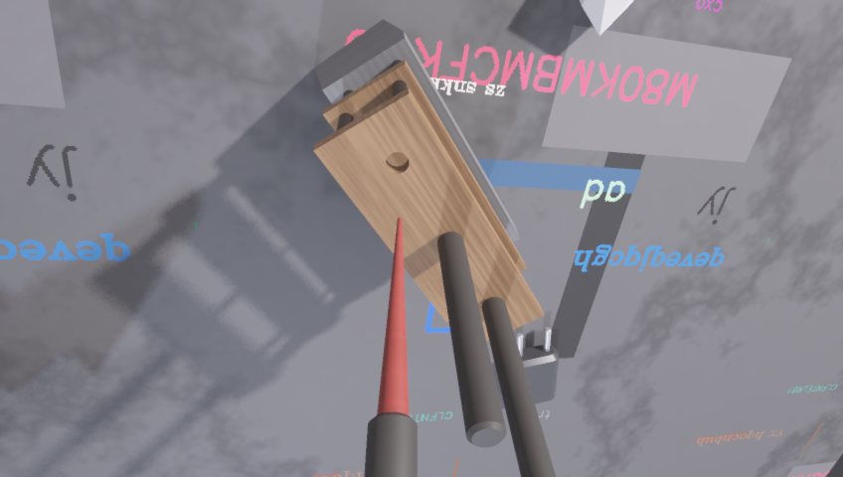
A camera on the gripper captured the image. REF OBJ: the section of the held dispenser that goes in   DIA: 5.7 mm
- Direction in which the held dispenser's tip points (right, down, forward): [0.00, -0.72, 0.69]
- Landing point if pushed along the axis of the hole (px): (396, 162)

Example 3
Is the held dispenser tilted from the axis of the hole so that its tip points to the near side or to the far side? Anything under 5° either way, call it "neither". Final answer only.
Near side

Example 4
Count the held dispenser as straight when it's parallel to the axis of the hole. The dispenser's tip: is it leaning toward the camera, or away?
toward
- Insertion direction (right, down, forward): [-0.06, -0.57, 0.82]
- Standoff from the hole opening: 31.2 mm
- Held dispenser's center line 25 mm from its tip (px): (396, 300)
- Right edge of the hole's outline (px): (409, 162)
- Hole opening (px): (397, 163)

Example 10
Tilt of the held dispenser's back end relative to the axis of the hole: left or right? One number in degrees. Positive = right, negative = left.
-3

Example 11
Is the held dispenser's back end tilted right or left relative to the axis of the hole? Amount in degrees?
3° left
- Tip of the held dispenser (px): (399, 219)
